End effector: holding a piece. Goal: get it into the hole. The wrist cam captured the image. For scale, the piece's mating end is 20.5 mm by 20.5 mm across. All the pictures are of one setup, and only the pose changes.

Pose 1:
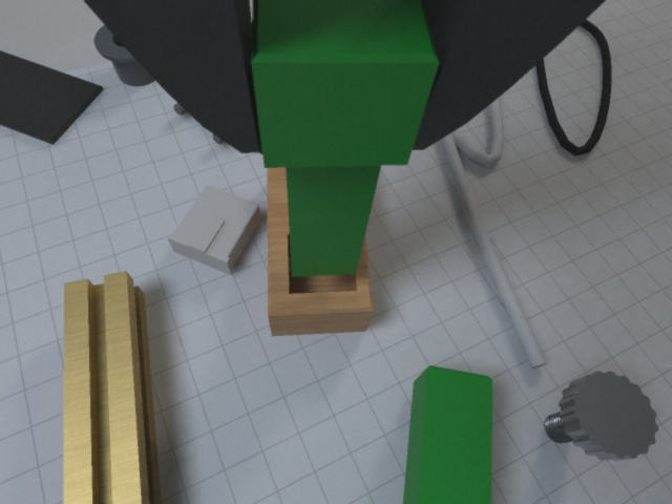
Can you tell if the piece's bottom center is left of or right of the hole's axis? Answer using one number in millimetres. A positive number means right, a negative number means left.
0.0

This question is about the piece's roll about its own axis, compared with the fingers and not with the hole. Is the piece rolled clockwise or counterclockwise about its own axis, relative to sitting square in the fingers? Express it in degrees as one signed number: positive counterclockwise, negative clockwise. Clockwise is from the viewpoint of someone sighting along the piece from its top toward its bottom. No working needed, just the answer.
0

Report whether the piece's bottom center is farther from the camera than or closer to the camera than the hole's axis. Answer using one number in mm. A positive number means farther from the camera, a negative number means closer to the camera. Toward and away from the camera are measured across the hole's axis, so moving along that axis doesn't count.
0.0
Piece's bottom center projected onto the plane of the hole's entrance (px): [321, 261]

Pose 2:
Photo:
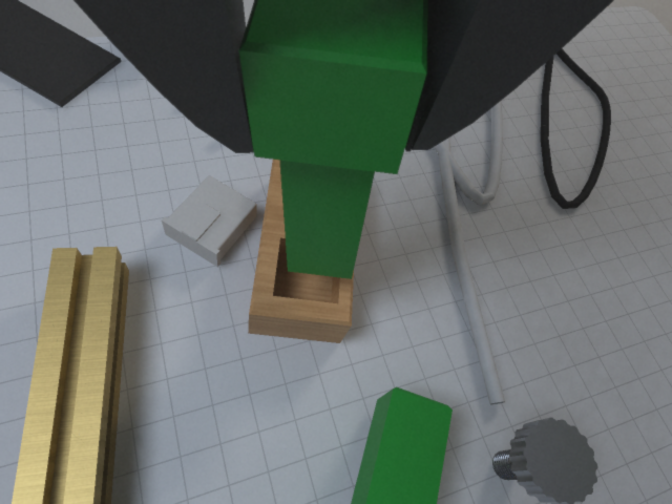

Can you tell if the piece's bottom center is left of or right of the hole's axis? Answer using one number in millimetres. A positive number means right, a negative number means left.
+2.6

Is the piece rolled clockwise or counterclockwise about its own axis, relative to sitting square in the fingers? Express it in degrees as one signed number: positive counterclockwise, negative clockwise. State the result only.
-10

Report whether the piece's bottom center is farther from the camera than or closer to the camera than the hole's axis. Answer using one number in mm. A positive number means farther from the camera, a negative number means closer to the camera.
+1.5
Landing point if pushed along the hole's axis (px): [316, 268]

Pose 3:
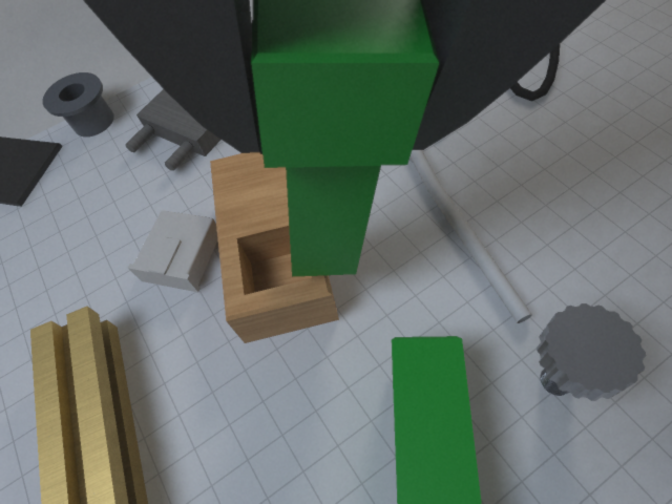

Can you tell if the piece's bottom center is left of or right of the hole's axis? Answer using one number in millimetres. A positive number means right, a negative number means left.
+16.4

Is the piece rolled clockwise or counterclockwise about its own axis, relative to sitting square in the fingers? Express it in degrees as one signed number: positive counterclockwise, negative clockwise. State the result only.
0

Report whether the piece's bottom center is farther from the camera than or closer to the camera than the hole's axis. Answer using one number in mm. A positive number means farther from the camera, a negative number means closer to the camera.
-6.2
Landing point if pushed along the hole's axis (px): [323, 255]

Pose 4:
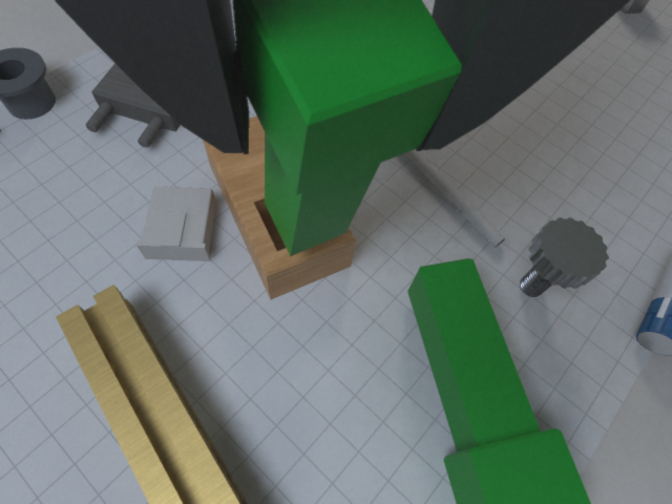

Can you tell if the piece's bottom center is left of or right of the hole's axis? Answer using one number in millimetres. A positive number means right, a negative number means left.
+3.9

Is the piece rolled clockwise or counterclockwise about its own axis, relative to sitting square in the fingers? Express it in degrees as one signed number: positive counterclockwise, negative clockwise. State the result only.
+23

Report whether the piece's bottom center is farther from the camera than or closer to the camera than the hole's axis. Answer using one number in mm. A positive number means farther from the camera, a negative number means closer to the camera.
-10.0
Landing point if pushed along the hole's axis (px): [305, 238]

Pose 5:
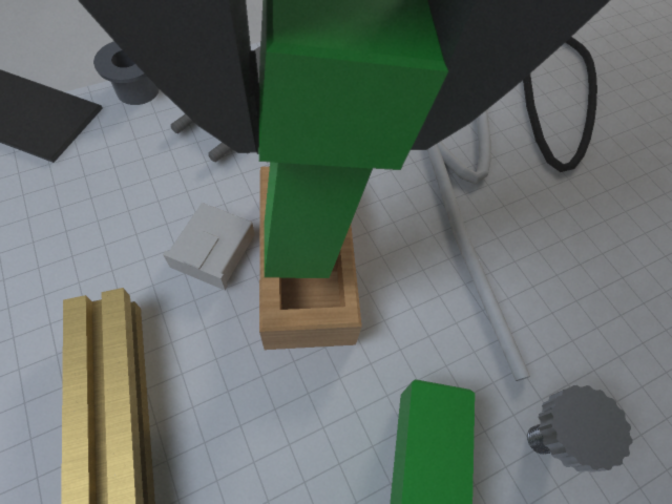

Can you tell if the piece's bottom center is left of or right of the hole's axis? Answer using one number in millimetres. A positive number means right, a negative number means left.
-5.4

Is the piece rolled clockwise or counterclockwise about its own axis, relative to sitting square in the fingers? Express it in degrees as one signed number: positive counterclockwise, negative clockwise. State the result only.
0

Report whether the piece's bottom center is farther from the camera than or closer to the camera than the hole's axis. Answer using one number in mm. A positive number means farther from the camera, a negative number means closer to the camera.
+1.3
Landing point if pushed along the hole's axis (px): [296, 275]

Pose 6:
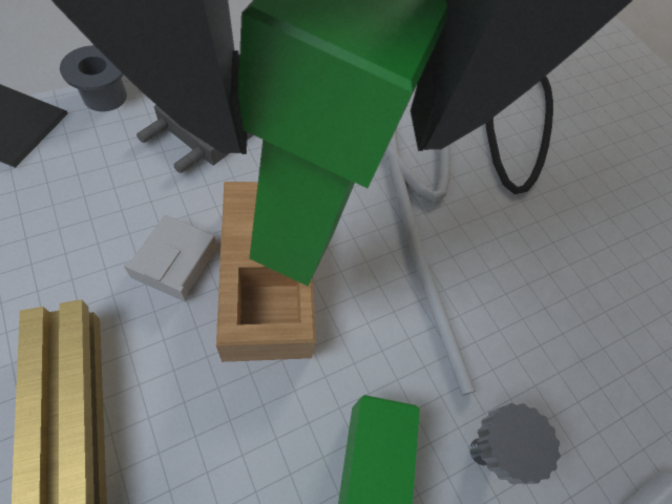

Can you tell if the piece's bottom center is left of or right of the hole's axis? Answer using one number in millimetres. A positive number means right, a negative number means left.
+7.3

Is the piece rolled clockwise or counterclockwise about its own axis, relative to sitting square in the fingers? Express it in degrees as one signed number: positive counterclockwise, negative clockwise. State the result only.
-26

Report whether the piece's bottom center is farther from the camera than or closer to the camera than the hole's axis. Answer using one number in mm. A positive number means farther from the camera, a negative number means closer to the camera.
+4.5
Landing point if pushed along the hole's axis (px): [289, 284]

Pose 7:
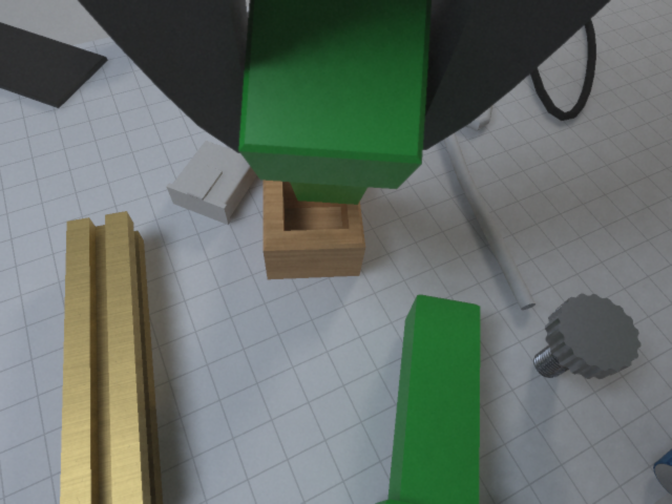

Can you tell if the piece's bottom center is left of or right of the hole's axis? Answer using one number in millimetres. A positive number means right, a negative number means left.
+4.7

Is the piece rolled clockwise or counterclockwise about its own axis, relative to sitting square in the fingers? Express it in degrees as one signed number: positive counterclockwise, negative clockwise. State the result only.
-6

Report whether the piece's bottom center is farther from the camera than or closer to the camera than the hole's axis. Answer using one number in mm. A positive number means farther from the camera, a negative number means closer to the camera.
+3.9
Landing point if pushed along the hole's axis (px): [328, 195]

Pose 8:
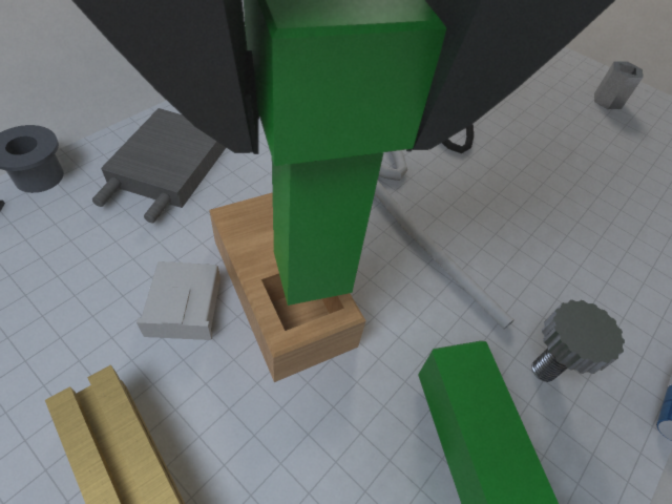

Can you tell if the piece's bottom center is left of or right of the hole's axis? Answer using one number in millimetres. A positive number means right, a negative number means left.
+2.8

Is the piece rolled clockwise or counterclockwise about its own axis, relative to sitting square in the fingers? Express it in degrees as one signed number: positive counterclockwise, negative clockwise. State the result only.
+12

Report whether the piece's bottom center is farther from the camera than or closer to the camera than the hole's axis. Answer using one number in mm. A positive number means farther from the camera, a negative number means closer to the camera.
-5.9
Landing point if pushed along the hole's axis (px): [308, 308]
